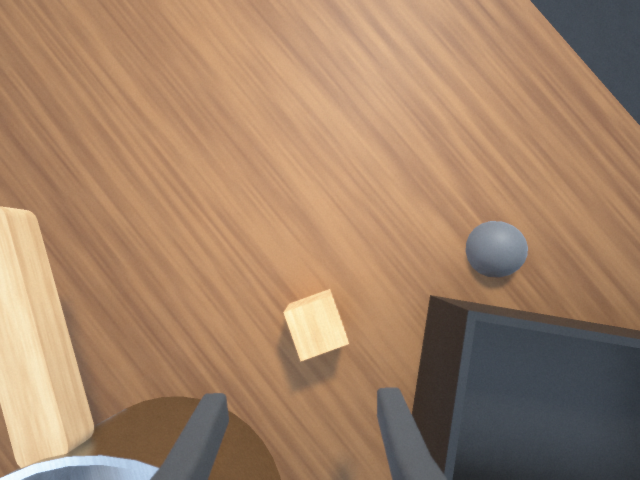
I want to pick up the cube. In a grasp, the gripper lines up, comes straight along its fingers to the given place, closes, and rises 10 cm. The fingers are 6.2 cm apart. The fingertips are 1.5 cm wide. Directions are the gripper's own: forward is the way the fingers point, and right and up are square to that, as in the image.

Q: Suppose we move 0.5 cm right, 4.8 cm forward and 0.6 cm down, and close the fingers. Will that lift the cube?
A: No.

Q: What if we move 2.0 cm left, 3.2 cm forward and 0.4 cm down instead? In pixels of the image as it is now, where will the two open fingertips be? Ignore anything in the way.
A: (208, 368) and (326, 364)

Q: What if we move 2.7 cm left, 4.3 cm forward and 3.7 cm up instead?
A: (193, 287) and (311, 283)
